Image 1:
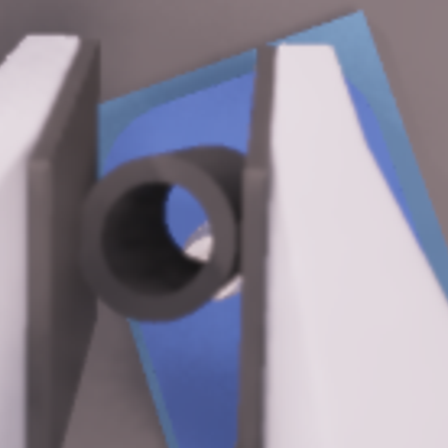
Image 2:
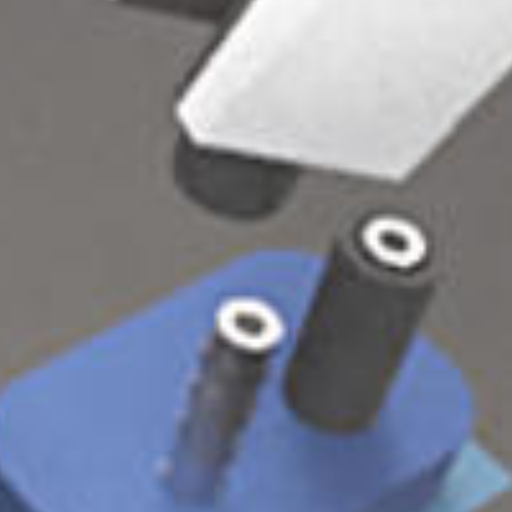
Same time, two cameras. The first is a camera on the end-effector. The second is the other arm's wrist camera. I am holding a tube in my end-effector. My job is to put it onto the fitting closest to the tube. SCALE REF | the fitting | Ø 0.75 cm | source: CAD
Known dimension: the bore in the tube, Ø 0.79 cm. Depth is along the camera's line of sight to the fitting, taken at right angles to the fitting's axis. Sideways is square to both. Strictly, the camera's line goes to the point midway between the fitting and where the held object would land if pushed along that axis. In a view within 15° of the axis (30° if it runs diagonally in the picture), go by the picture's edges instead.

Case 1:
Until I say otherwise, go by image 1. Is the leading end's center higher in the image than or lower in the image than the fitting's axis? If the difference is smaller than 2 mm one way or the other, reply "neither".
higher
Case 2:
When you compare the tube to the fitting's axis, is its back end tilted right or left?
left
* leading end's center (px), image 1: [211, 212]
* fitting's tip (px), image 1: [211, 267]
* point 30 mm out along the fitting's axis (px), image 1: [181, 307]
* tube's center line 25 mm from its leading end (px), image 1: [157, 237]
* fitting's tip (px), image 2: [249, 323]
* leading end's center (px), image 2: [230, 176]
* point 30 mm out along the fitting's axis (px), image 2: [326, 112]
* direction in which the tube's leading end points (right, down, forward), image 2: [-0.09, 0.67, 0.73]
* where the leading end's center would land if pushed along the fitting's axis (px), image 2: [181, 321]
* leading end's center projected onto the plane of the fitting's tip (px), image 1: [229, 197]
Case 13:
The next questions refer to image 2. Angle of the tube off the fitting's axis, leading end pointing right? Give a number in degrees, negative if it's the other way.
-3
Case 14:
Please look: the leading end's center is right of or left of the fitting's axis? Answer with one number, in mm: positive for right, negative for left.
-6
